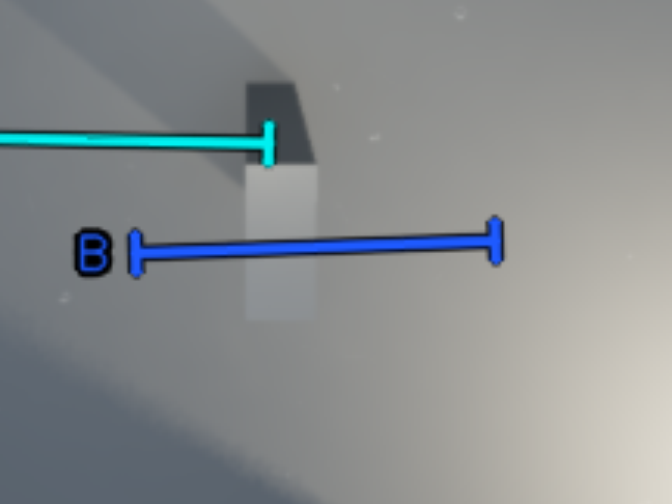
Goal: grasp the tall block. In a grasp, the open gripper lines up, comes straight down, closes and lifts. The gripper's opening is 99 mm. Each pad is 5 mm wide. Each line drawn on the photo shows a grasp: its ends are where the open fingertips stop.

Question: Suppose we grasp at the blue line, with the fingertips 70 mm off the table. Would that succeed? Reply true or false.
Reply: true
